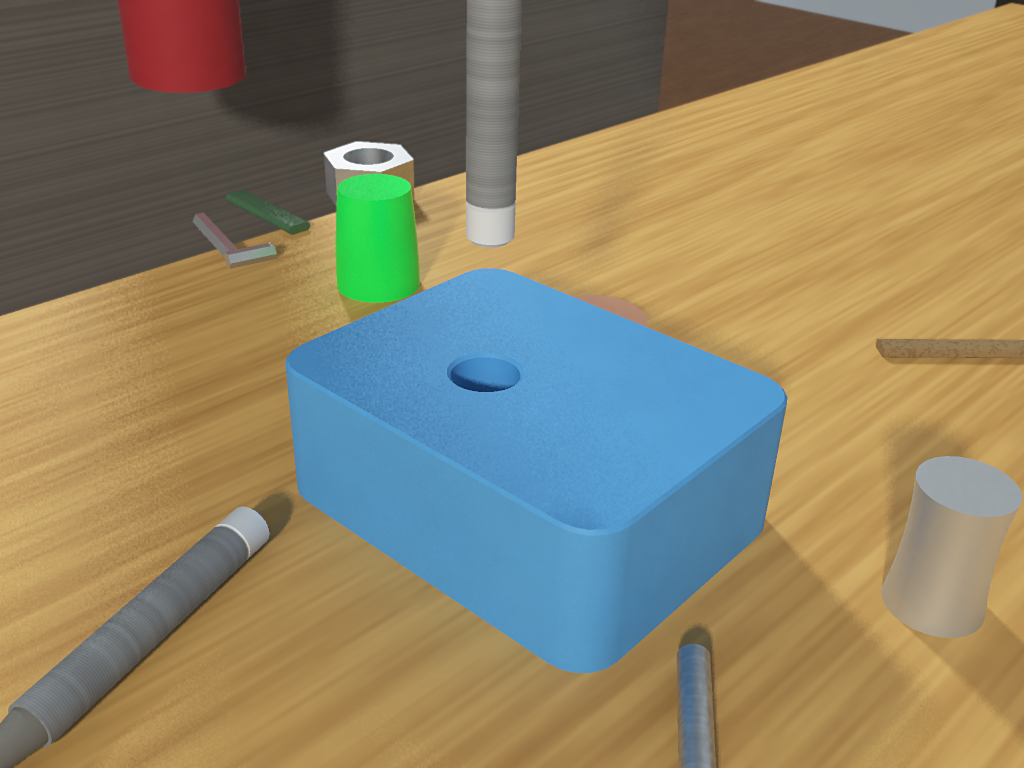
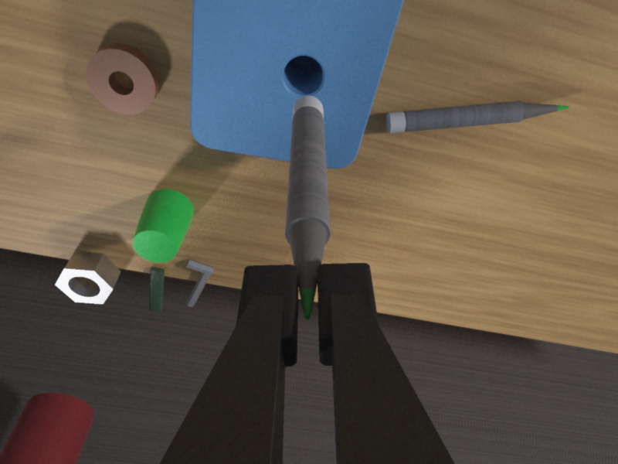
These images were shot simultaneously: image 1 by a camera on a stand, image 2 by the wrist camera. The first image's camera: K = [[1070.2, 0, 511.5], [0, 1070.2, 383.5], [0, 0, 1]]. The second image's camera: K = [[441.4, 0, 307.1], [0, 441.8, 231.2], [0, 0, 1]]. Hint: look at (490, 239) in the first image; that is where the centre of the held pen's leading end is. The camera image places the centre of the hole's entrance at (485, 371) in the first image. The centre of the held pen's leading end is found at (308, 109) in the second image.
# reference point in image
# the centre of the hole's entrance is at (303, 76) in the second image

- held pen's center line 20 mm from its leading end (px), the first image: (491, 149)
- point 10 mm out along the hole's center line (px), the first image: (486, 334)
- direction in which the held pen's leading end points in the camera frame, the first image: [-0.03, 0.85, 0.52]
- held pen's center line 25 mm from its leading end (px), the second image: (307, 144)
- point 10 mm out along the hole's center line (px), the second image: (303, 86)
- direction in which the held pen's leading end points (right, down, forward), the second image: [0.00, -0.65, 0.76]
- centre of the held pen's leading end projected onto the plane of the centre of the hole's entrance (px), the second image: (308, 72)
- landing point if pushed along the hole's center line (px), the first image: (487, 377)

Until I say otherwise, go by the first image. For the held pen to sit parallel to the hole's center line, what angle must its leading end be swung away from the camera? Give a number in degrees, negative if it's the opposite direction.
0

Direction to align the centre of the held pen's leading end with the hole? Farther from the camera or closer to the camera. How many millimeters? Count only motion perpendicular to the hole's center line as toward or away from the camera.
2.6 mm farther

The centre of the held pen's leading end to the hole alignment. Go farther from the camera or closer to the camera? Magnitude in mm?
2.6 mm farther

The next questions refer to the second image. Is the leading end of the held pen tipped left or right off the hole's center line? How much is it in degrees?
0 degrees
